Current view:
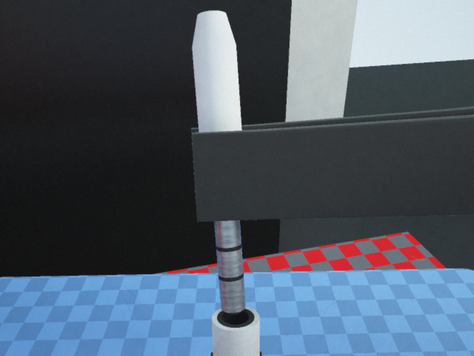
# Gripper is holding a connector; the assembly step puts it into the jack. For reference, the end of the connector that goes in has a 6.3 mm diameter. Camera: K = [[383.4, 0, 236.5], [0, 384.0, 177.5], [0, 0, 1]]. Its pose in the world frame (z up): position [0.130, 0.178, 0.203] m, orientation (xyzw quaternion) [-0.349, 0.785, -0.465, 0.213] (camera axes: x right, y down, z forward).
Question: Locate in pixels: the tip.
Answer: [233, 310]

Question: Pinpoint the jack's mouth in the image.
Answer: [235, 317]

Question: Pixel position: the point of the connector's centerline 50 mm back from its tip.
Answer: [218, 111]

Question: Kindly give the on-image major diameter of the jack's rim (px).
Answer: 27 px

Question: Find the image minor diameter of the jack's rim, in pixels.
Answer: 15 px

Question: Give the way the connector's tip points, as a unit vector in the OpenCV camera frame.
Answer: [0.07, 0.99, 0.13]

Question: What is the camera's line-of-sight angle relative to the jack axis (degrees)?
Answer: 59 degrees

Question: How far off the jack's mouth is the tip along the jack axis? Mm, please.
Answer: 0.5 mm

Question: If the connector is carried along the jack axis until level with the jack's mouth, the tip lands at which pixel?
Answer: [233, 312]

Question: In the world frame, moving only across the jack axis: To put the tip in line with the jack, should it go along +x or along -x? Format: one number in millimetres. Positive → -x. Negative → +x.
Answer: 2.0

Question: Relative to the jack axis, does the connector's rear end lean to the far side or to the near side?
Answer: far side

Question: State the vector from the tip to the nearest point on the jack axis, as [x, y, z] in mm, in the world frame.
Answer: [-2.0, 1.0, 0.7]

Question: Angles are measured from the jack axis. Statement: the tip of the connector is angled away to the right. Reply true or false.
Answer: true

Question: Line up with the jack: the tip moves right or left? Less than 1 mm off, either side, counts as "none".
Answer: none

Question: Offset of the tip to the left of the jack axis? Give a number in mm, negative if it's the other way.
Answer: 0.5

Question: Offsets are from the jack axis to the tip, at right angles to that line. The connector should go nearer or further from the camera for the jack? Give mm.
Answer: Nearer, 2.3 mm.
